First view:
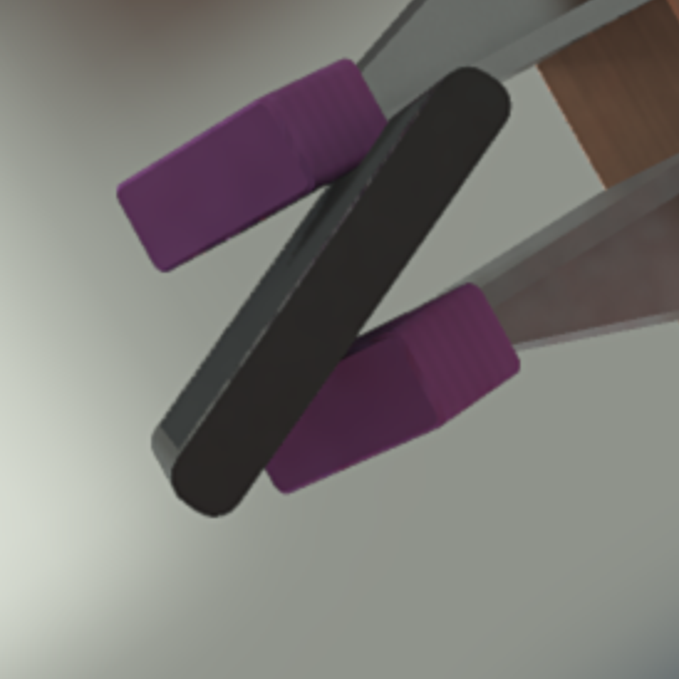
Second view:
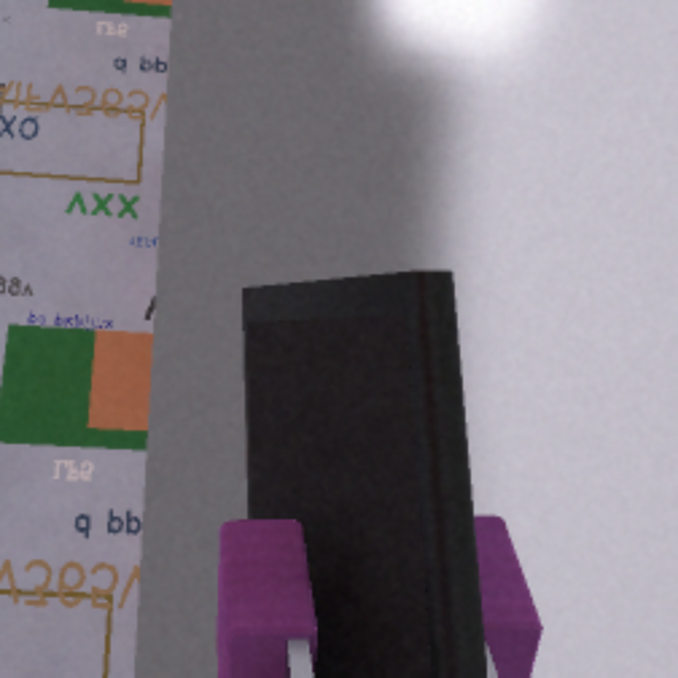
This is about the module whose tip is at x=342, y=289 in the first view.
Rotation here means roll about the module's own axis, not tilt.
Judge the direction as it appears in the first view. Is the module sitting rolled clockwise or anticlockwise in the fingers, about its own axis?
anticlockwise

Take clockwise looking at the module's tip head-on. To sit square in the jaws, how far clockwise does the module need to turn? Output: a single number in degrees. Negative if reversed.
26
